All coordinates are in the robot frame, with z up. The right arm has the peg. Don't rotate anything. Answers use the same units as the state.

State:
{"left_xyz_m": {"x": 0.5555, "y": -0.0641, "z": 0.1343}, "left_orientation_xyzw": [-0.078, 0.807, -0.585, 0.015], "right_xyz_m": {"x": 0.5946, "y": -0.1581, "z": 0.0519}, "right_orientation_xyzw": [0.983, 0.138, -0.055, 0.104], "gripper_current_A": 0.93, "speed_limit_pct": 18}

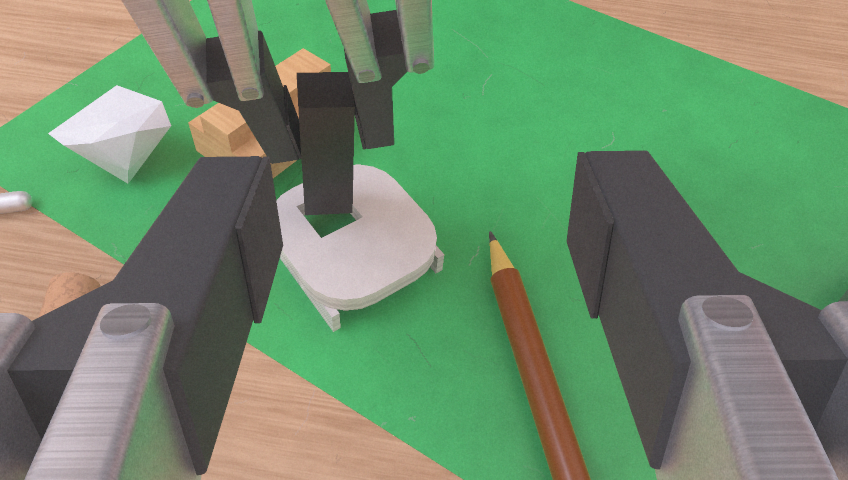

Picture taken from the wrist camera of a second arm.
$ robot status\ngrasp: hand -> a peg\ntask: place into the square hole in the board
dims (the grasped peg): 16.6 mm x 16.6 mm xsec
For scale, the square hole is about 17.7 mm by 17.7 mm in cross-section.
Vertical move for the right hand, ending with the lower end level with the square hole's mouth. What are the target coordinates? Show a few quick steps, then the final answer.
Now at {"x": 0.5946, "y": -0.1581, "z": 0.0519}
Move by {"x": 0.0000, "y": 0.0000, "z": -0.0084}
x: 0.5946 + 0.0000 = 0.5946
y: -0.1581 + 0.0000 = -0.1581
z: 0.0519 - 0.0084 = 0.0435
Answer: {"x": 0.5946, "y": -0.1581, "z": 0.0435}
